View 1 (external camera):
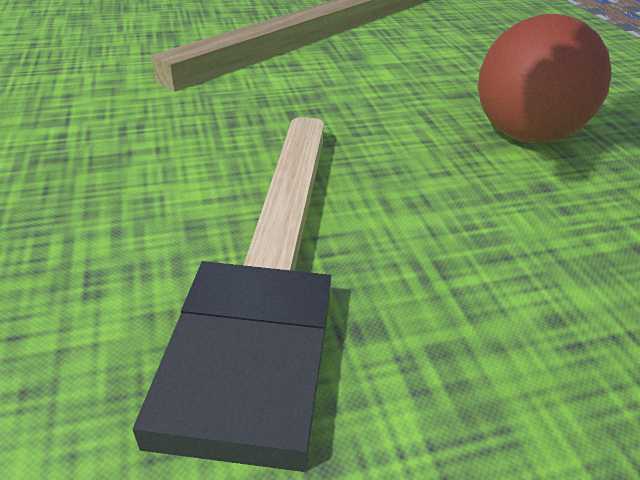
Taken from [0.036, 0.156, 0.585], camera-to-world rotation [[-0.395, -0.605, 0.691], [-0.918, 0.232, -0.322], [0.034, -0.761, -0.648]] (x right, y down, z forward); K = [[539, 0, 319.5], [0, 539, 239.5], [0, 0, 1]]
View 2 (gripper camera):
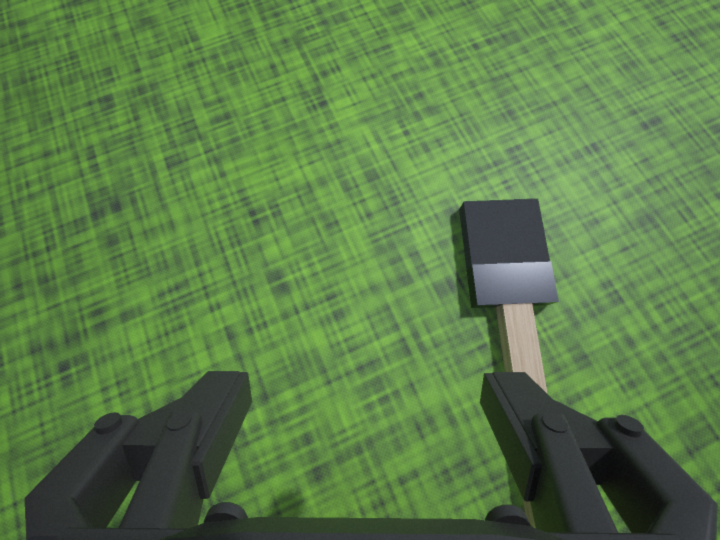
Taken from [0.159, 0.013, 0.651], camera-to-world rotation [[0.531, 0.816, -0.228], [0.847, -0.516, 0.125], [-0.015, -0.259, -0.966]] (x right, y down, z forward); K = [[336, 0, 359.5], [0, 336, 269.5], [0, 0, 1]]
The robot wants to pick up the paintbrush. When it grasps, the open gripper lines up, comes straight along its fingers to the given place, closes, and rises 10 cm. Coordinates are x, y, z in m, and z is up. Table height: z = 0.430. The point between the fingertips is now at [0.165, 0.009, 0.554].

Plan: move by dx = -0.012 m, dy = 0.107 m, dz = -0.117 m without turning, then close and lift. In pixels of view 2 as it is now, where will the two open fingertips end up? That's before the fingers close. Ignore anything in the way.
[445, 266] and [541, 265]

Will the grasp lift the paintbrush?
No.

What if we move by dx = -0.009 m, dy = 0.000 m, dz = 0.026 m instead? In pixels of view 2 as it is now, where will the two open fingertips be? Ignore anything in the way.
[190, 358] and [496, 358]

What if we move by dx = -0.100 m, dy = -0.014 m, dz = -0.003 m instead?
[86, 149] and [268, 147]

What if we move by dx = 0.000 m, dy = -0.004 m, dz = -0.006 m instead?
[243, 392] and [461, 393]
